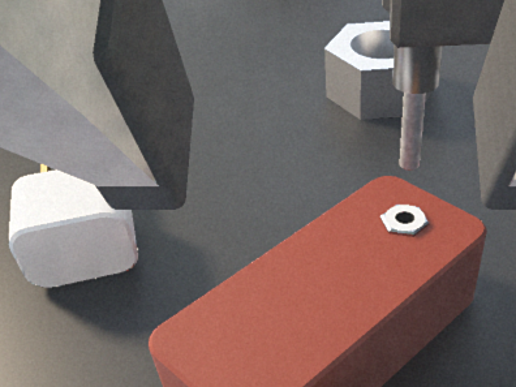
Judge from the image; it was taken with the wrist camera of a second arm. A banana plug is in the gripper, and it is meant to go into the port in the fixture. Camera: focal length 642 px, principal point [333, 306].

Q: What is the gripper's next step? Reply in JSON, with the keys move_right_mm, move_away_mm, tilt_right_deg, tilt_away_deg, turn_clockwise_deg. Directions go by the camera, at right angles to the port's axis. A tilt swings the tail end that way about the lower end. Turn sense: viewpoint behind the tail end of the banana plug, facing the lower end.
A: {"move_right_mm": -0.1, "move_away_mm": 0.0, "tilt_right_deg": 0, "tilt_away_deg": 0, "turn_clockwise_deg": 0}
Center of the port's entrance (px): [404, 217]
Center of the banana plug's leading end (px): [409, 166]
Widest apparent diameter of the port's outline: 20 px
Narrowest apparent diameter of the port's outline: 13 px
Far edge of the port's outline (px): [405, 211]
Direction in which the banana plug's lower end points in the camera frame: [0.02, 0.68, 0.74]
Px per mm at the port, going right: 4.7
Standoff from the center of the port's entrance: 13.2 mm
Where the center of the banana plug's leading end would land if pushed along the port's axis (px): [405, 217]
